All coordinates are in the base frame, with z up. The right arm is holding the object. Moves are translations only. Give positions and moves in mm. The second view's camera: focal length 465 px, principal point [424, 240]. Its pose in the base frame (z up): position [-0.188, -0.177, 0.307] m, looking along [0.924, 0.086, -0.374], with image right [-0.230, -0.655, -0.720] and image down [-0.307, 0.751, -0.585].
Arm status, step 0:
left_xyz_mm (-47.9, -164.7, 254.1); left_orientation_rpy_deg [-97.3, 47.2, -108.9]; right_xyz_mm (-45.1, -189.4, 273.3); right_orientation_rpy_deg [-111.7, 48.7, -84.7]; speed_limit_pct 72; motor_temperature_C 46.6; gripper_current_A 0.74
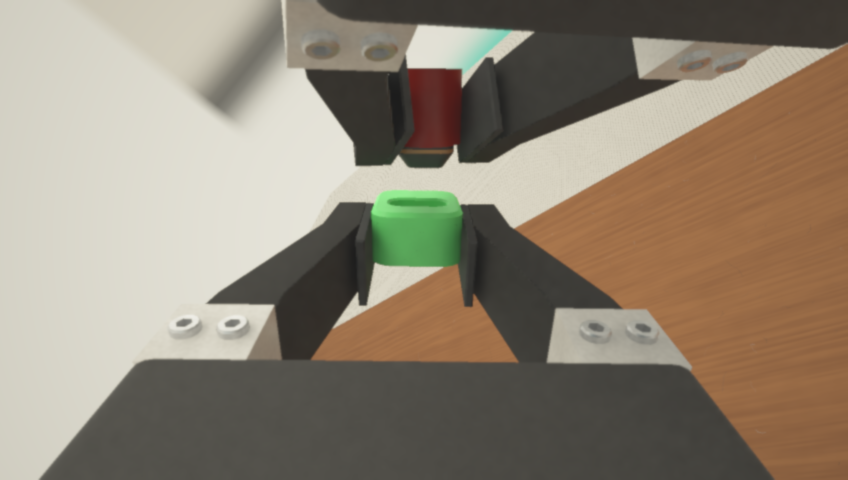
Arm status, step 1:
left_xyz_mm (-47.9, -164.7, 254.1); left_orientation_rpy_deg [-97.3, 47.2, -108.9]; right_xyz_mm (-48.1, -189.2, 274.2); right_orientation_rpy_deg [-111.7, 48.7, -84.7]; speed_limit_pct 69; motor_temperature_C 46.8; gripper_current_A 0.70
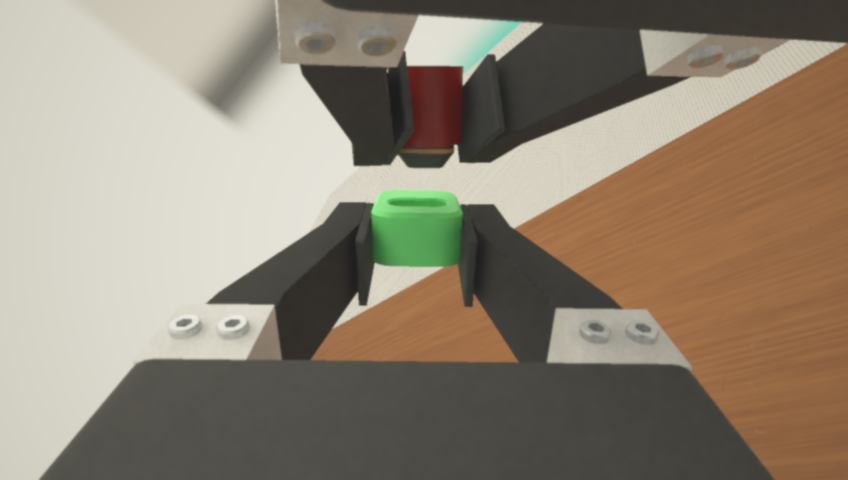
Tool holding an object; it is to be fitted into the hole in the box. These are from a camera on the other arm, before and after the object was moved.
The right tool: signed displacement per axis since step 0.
(-3.0, 0.2, 0.9)
